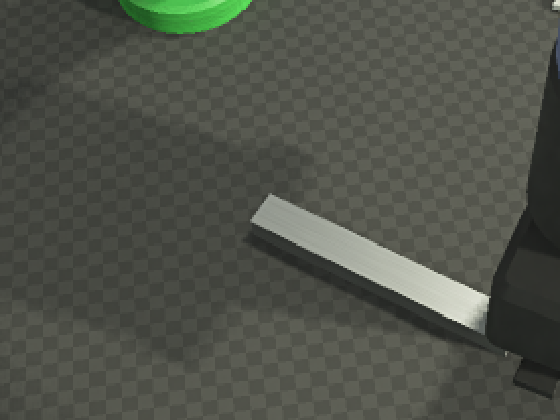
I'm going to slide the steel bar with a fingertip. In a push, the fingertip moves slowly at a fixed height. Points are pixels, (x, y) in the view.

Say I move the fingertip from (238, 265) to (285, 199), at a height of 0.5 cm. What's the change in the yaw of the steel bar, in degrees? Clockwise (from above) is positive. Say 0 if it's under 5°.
19
